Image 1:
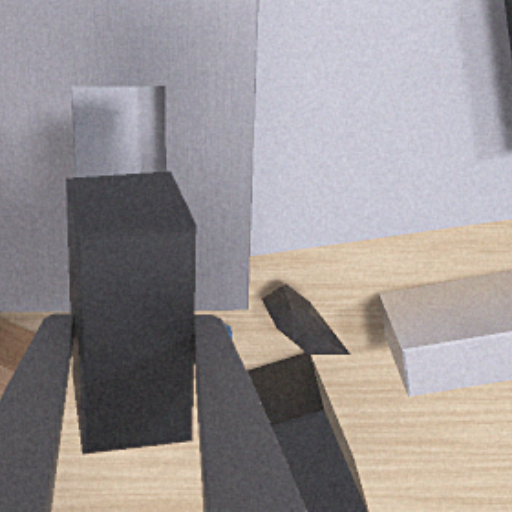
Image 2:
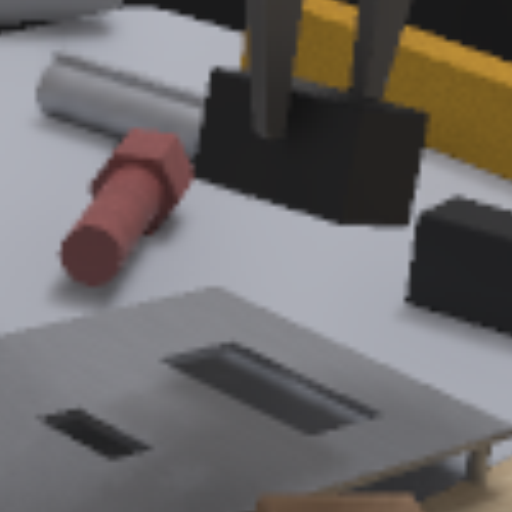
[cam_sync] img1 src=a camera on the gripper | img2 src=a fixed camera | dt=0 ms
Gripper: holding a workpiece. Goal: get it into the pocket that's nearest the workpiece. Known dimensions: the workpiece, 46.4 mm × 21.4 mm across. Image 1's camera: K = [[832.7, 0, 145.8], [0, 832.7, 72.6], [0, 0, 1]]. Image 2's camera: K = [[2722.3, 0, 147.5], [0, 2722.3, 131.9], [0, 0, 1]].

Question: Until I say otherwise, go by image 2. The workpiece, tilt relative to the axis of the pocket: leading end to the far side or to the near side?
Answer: Near side

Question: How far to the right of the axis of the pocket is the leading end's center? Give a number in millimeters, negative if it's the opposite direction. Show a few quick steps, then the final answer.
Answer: Leading end at (298, 203), pocket at (269, 386)
Gap along the axis ≈ 43.3 mm
Pushed straight in, it lands at (275, 386)
Its miss has a component of 6.5 px right
Scale that way ≈ 4.49 px/mm
Offset = 6.5 / 4.49 = 1.4 mm
Final answer: 1.4

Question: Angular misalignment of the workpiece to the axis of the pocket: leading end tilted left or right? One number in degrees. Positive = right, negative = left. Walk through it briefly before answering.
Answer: Leading end at (298, 203)
20 mm back along its center line: (314, 113)
If it were straight, that would be at (309, 116)
The difference has a component of 5.3 px right
At about 4.62 px/mm, that's 5.3 / 4.62 = 1.1 mm
Its back end leans asin(1.1 / 20) = 3° that way, so its leading end points left
Final answer: -3
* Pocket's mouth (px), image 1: (120, 173)
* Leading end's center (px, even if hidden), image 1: (119, 274)
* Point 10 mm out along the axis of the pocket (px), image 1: (119, 192)
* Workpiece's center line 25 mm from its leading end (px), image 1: (137, 344)
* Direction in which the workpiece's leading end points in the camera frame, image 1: [-0.16, -0.29, 0.94]
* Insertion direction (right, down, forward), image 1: [0.01, -0.37, 0.93]
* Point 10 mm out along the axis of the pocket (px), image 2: (274, 345)
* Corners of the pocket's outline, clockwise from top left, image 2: (157, 359), (232, 340), (384, 415), (309, 436)
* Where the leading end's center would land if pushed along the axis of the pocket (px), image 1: (126, 175)
